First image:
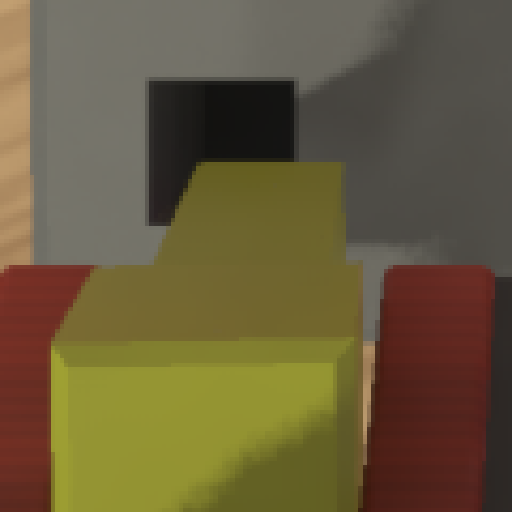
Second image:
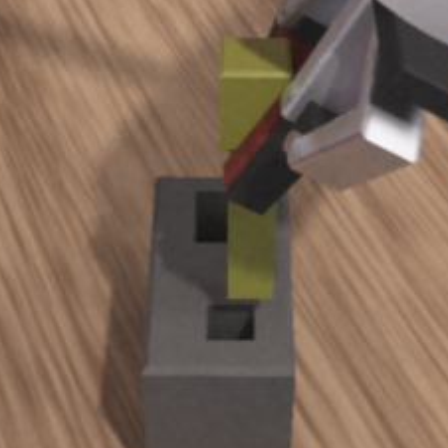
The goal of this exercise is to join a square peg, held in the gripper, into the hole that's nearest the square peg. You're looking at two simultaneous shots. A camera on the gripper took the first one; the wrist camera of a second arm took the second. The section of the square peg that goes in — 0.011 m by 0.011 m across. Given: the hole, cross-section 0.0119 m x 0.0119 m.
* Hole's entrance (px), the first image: (221, 153)
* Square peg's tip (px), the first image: (272, 233)
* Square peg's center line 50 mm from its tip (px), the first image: (226, 410)
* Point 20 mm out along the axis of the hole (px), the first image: (179, 200)
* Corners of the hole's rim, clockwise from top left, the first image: (146, 78), (296, 79), (296, 227), (147, 226)
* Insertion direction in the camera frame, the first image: [0.00, -0.07, 1.00]
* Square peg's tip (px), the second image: (249, 283)
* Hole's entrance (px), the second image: (230, 322)
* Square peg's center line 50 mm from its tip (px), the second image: (253, 115)
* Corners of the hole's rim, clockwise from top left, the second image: (207, 304), (254, 304), (254, 340), (206, 340)
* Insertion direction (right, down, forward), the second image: [-0.01, 0.72, 0.69]
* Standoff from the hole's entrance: 0.0088 m
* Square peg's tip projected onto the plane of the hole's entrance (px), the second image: (249, 307)
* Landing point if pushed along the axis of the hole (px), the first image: (286, 211)
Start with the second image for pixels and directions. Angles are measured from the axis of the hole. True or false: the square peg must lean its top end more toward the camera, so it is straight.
True
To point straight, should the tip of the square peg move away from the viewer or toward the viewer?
away
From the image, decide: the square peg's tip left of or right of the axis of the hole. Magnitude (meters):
Right, 0.0046 m
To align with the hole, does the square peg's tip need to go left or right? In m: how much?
Left, 0.0046 m
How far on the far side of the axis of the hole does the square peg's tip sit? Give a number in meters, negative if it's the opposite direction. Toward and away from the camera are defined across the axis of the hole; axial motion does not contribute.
0.0052
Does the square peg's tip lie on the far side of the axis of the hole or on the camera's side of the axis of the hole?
Far side
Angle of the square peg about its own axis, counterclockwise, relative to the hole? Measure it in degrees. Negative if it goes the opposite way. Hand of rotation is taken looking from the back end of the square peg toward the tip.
0
